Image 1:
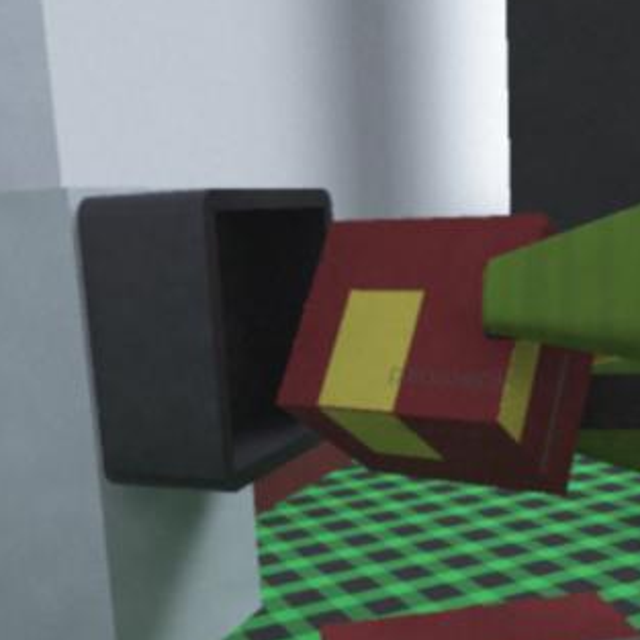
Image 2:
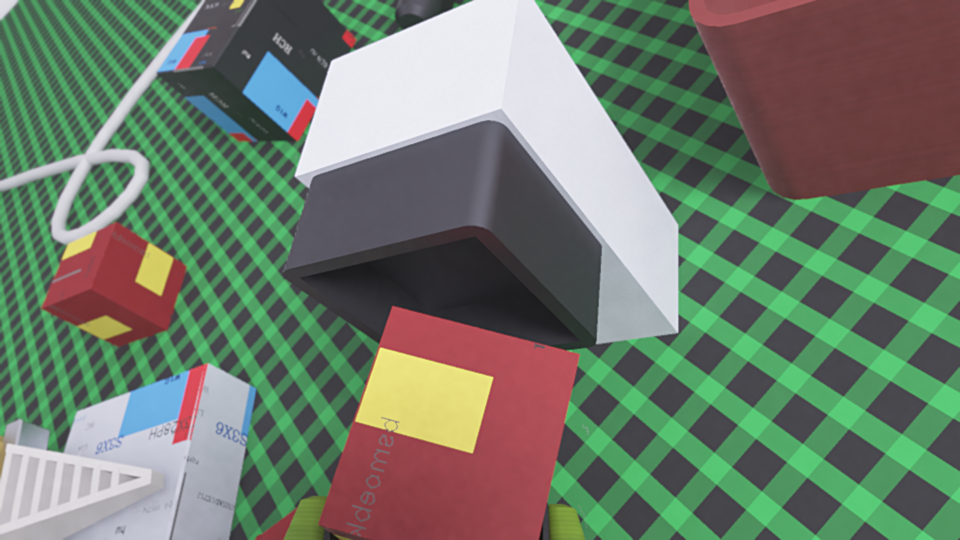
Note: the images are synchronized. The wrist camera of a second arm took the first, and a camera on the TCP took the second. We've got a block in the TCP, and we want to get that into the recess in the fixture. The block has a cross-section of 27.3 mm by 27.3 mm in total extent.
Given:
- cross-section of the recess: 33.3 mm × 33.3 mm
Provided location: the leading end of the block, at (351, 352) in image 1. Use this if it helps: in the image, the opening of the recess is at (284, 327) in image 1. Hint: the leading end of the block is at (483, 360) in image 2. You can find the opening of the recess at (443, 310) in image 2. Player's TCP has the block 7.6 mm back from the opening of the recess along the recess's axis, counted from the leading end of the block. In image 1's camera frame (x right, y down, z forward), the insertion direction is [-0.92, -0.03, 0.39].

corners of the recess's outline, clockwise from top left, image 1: (214, 210), (325, 206), (337, 417), (234, 472)
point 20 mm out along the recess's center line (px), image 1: (418, 327)
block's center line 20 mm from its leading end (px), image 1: (478, 359)
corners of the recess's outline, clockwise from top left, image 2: (299, 277), (475, 236), (580, 341), (420, 363)
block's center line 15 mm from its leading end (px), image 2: (457, 452)
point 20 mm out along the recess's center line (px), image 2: (422, 428)
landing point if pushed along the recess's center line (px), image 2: (489, 317)
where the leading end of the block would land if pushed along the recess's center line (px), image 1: (304, 352)
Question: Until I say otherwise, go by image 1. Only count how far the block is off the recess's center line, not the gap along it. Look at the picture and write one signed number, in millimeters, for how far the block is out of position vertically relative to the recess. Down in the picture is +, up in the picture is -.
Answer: +3.5 mm
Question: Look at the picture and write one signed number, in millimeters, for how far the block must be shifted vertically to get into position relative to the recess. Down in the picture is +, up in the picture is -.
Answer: -3.5 mm
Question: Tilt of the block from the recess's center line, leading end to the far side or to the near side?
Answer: far side
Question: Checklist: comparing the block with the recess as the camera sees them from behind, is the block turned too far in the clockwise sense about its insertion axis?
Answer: Yes
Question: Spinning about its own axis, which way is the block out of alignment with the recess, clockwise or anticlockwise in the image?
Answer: It's out clockwise.
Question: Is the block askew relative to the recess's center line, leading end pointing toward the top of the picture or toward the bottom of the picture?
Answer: up
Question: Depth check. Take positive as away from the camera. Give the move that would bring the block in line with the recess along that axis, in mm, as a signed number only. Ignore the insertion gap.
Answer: -6.7
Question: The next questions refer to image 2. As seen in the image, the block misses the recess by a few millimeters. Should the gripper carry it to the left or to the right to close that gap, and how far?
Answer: To the left, 7.5 mm
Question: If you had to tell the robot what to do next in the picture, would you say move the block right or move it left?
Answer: I'd say move it left.
